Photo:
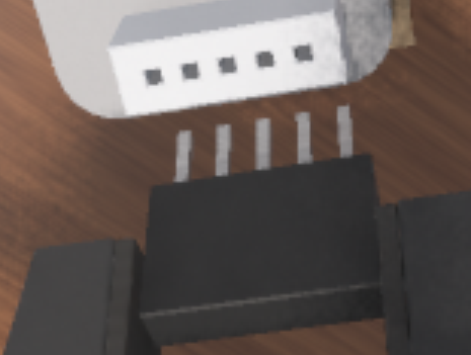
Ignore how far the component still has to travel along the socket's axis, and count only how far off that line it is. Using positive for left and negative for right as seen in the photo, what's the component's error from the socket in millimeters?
-6.2 mm

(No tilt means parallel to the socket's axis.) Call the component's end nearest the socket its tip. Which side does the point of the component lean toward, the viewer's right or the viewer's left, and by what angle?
The viewer's left, 7°

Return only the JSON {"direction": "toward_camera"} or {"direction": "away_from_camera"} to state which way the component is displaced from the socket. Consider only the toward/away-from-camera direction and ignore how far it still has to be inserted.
{"direction": "away_from_camera"}

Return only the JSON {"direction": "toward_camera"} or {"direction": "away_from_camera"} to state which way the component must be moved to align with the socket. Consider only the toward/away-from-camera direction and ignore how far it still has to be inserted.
{"direction": "toward_camera"}

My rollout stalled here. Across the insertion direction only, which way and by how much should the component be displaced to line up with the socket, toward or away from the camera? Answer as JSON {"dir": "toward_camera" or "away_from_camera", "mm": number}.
{"dir": "toward_camera", "mm": 2.3}

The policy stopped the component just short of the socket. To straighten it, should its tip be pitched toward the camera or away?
Its tip should be pitched away from the camera.

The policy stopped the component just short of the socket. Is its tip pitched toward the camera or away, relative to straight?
Its tip is pitched toward the camera.
